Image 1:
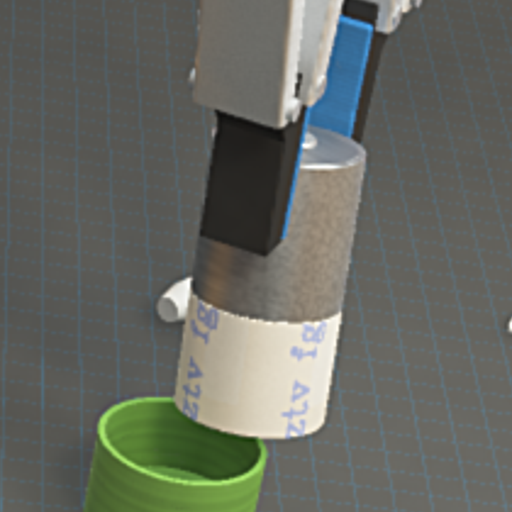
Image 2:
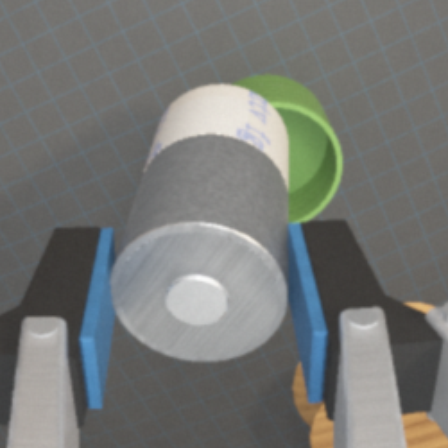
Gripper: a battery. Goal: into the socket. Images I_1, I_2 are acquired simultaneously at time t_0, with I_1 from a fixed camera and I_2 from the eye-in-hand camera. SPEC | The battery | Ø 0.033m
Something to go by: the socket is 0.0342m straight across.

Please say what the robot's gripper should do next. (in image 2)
Tilt the battery's tail end 7 degrees right and 4 degrees towards the camera, pivoting on its tip. Move the battery 11.6 mm right and 11.4 mm away from the camera. Then push it straight in.
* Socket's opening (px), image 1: [182, 440]
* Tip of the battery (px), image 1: [249, 410]
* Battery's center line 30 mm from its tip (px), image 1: [268, 280]
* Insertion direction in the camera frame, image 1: [-0.20, 0.83, 0.53]
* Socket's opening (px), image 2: [272, 169]
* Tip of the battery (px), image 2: [222, 144]
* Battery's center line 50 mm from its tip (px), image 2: [203, 263]
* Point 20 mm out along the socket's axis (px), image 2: [280, 203]
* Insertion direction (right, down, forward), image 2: [0.01, -0.26, 0.97]
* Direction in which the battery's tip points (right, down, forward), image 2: [0.12, -0.34, 0.93]
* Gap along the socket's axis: 5.2 mm
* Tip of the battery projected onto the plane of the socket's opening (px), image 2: [221, 136]
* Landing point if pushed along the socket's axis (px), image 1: [244, 430]
